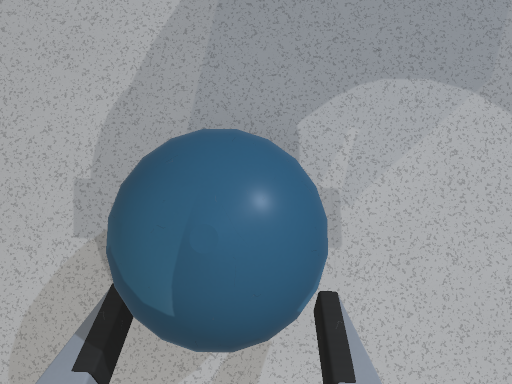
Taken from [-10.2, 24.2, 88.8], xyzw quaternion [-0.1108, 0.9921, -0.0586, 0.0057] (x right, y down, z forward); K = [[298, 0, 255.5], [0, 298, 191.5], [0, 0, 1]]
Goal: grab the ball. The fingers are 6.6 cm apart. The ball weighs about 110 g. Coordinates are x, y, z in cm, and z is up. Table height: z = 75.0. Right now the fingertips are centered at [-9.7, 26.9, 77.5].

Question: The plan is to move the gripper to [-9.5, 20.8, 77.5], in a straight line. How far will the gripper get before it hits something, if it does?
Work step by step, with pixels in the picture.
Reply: Path of the gripper's tip: [225, 297] to [257, 136]
Height above the table: 2.5 cm to 2.5 cm
After 0.4 cm, a finger hits the ball at [133, 272].
Answer: About 0.4 cm

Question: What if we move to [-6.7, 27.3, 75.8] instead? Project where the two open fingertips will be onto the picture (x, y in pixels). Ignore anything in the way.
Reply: [80, 277] and [235, 283]

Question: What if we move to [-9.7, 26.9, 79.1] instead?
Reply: [115, 304] and [325, 313]

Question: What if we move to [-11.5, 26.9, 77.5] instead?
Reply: [182, 304] and [363, 312]

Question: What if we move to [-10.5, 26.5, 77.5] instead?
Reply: [158, 286] and [338, 293]
